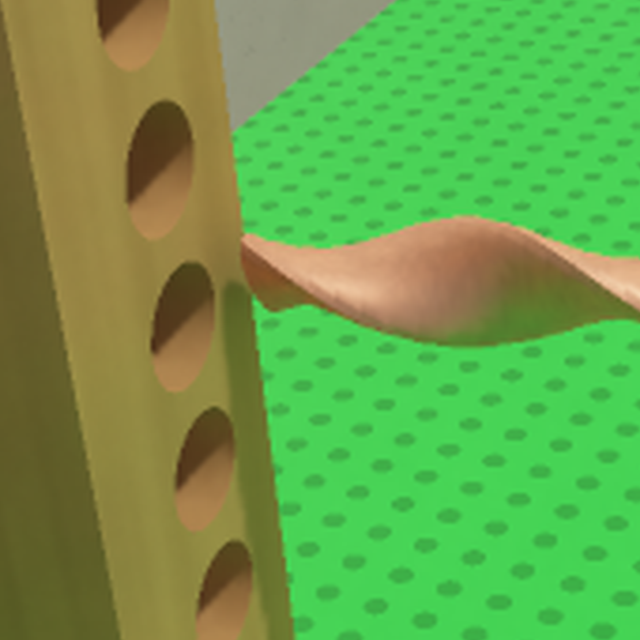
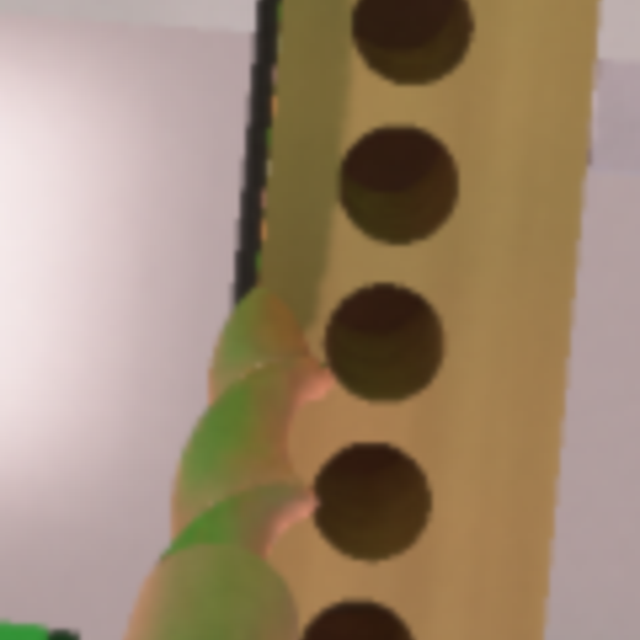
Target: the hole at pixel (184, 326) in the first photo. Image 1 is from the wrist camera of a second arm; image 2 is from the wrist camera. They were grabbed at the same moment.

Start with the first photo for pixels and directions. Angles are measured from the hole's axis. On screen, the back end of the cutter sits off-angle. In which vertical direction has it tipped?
Up
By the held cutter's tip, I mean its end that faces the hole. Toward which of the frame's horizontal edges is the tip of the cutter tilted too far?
Toward the bottom edge
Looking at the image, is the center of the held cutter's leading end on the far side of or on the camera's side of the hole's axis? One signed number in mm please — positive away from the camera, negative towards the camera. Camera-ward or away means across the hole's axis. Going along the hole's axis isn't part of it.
9.0
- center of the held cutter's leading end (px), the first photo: (262, 273)
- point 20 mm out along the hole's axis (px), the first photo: (380, 358)
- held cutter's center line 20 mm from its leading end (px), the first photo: (459, 282)
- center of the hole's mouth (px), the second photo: (384, 343)
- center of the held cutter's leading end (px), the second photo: (278, 342)
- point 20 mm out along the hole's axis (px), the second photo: (393, 396)
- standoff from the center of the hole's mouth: 2.9 mm
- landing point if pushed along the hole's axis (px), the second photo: (278, 334)
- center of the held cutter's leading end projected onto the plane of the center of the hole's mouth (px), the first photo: (235, 270)
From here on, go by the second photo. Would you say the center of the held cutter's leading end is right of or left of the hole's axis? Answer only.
left
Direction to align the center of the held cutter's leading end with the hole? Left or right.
right
